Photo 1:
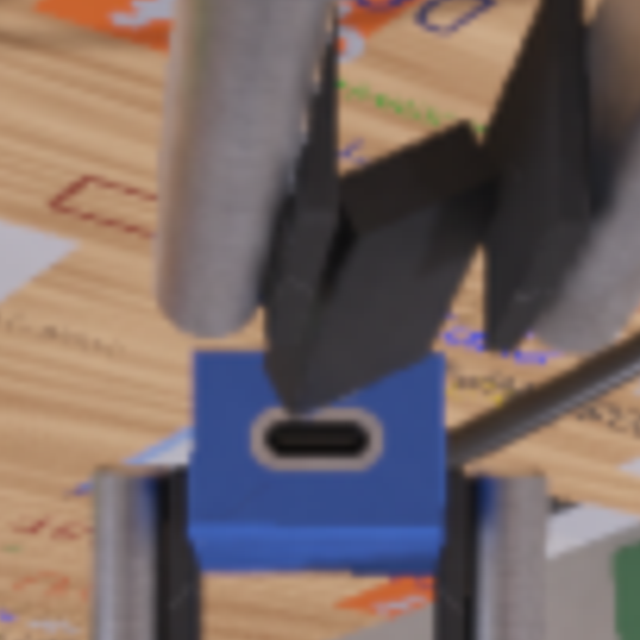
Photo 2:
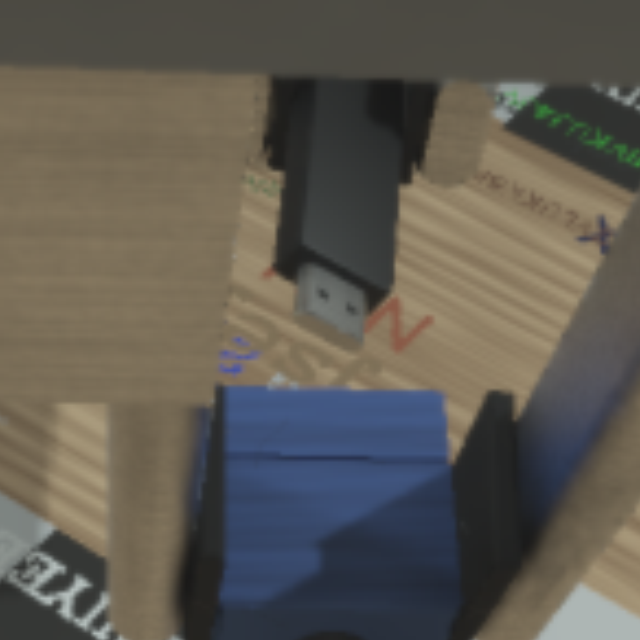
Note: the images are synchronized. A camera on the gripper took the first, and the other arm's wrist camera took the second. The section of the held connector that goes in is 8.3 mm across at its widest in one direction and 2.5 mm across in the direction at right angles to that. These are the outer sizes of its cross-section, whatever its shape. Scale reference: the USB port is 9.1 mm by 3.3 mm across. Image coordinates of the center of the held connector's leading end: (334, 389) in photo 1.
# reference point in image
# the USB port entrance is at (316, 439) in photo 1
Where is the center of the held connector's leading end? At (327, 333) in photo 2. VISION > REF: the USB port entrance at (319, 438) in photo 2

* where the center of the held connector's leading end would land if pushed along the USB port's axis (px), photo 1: (335, 427)

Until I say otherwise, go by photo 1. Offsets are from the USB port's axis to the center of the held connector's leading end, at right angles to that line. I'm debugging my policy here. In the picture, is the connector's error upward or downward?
Upward

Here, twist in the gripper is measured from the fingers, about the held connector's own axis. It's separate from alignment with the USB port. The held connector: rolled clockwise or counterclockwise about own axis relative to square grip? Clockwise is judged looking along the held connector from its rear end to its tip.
counterclockwise

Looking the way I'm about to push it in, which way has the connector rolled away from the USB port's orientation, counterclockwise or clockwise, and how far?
Counterclockwise, 28°.

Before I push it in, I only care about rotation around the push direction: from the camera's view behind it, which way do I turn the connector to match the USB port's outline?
Clockwise
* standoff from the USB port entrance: 14 mm

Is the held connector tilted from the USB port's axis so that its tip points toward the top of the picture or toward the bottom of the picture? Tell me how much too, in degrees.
down, 4°

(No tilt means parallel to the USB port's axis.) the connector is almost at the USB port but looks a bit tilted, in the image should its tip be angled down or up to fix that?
its tip should be angled up.
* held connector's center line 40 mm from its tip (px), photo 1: (406, 197)
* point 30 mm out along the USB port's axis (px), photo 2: (308, 204)

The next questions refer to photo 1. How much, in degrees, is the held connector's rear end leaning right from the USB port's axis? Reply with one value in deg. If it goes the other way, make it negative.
7

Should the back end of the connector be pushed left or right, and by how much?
Left, 7°
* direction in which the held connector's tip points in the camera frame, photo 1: [-0.05, 0.22, 0.97]
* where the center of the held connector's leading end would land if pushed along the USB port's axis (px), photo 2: (333, 444)

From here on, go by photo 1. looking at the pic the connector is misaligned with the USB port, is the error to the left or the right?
to the right

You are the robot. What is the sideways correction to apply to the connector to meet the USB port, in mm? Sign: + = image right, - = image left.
-2 mm
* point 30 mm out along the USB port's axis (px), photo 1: (311, 349)
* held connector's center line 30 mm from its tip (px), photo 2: (346, 133)
